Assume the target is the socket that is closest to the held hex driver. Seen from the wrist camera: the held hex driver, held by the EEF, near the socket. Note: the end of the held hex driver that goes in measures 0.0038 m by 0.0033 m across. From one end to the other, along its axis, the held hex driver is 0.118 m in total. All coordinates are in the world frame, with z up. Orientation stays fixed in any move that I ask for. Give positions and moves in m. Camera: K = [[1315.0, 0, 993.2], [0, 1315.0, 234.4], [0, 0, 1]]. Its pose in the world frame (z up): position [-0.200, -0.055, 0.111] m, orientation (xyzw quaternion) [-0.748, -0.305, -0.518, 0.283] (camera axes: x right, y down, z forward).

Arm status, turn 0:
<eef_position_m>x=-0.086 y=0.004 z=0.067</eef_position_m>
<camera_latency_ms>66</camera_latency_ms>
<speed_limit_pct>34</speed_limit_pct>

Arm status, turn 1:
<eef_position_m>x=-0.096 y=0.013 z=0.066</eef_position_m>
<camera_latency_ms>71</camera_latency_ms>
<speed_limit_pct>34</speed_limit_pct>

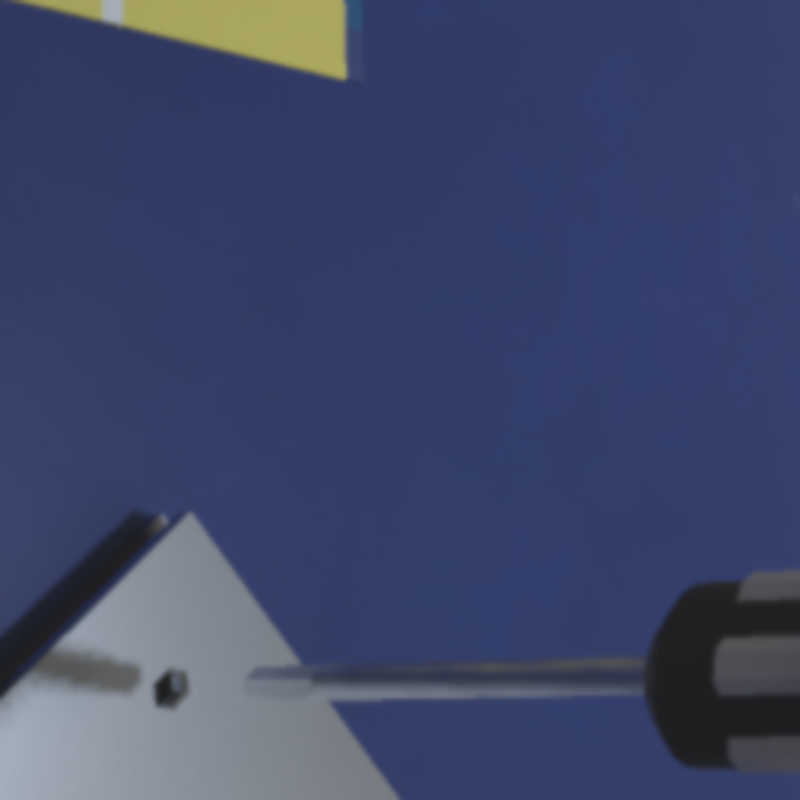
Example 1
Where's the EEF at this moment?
x=-0.096 y=0.013 z=0.066
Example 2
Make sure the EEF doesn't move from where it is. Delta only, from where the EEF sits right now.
x=0.000 y=0.000 z=0.000
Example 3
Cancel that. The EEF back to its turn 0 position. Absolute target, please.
x=-0.086 y=0.004 z=0.067
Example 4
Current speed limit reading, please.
34%
